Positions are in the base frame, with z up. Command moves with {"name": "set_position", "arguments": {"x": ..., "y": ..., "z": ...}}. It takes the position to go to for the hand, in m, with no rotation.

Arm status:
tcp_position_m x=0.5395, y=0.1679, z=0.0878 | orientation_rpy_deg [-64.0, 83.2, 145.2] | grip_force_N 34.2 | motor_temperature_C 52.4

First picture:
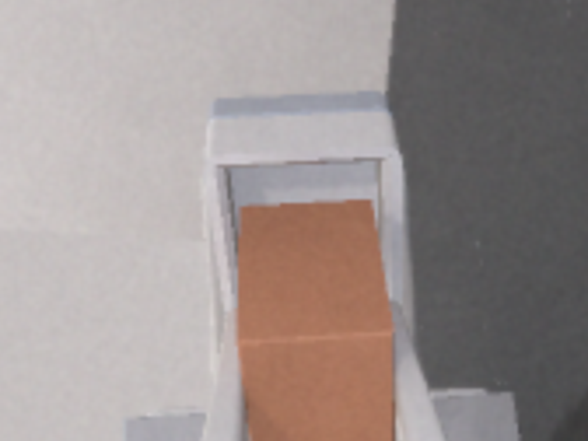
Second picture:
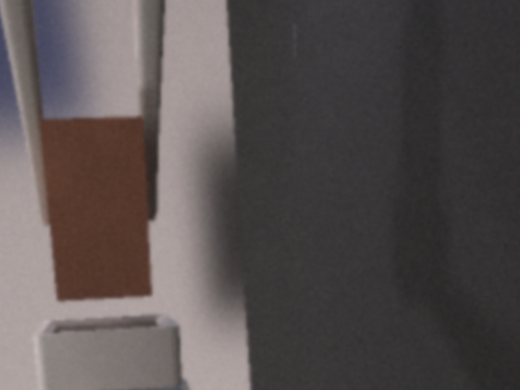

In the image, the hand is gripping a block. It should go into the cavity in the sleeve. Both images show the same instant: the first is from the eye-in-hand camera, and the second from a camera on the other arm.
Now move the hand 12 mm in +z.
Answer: {"name": "set_position", "arguments": {"x": 0.5395, "y": 0.1679, "z": 0.0998}}
